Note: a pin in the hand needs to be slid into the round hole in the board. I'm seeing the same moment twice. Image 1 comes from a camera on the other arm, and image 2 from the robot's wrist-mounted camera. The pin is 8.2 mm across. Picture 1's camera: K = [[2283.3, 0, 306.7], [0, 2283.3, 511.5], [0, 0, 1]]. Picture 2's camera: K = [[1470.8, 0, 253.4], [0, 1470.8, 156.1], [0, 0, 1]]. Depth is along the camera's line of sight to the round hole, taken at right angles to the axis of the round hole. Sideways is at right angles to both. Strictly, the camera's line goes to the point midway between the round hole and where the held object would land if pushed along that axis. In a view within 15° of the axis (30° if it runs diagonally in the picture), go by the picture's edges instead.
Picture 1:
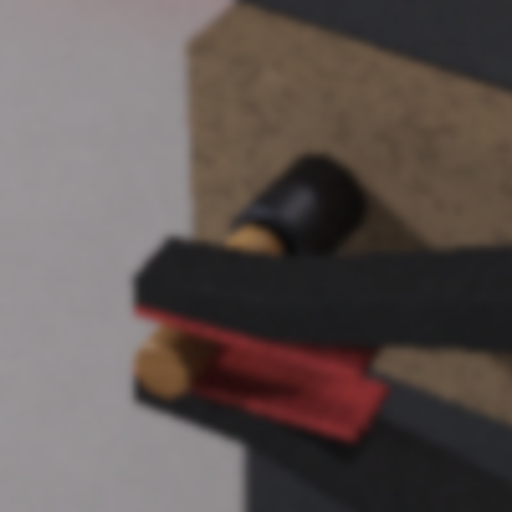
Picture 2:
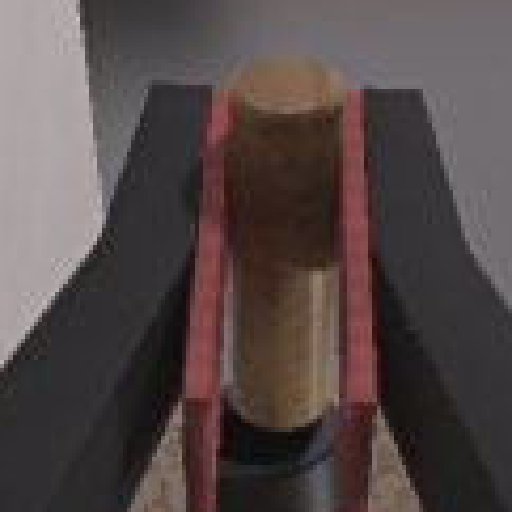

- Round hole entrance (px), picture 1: (269, 251)
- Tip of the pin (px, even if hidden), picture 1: (258, 252)
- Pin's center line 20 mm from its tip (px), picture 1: (197, 326)
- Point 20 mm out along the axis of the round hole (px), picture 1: (191, 328)
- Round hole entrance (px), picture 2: (260, 425)
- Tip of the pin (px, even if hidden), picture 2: (279, 396)
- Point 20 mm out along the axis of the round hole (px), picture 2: (241, 223)
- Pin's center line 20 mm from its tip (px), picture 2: (283, 210)
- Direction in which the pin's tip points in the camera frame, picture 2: [-0.01, 0.80, 0.61]
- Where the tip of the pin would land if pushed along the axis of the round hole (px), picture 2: (281, 424)
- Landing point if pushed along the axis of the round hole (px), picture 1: (269, 241)

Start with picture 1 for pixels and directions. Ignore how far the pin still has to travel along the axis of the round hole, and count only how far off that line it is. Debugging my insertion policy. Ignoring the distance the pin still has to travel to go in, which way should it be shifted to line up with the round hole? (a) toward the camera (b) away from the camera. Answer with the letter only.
b

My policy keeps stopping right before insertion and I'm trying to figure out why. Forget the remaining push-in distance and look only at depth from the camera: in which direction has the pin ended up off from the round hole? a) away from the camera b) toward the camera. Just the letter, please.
b

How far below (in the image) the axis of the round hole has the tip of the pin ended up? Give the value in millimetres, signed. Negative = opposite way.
-1.0

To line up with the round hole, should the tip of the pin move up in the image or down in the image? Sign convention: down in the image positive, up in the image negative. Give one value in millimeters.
+1.0

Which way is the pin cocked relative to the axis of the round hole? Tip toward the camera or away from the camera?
Away

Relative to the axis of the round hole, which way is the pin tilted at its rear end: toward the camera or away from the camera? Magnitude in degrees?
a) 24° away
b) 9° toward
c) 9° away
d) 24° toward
b
